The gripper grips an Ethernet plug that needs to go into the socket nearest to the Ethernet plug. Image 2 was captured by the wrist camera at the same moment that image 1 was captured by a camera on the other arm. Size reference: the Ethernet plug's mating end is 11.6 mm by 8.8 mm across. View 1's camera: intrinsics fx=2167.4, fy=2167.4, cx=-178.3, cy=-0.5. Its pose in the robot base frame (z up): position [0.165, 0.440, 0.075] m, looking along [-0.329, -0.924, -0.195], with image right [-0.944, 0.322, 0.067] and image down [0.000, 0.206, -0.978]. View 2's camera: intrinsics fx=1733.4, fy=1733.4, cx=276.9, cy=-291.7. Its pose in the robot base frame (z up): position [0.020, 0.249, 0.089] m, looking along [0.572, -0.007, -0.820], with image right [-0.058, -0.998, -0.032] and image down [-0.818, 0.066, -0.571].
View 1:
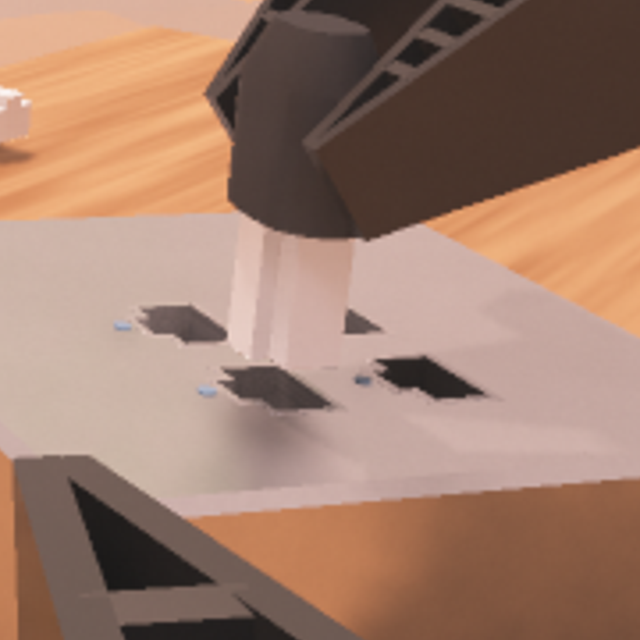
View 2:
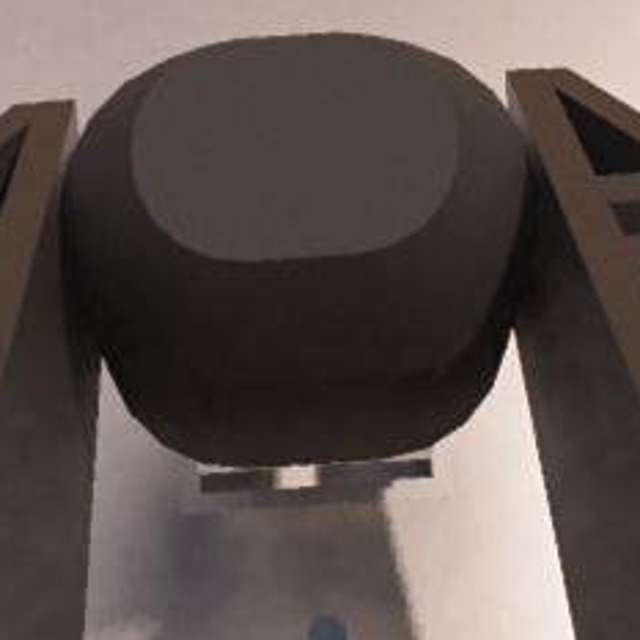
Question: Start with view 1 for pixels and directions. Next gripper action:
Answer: It's lined up and straight, so push it straight in.
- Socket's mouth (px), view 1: [277, 388]
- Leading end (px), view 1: [283, 350]
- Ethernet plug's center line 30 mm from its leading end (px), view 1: [314, 77]
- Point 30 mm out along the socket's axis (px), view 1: [308, 117]
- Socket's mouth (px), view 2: [312, 413]
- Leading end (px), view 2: [311, 397]
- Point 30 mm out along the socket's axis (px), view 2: [300, 230]
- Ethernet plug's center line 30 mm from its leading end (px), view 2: [298, 200]
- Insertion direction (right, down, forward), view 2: [0.03, 0.57, 0.82]
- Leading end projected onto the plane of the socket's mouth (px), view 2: [312, 417]
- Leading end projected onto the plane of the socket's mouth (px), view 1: [278, 387]
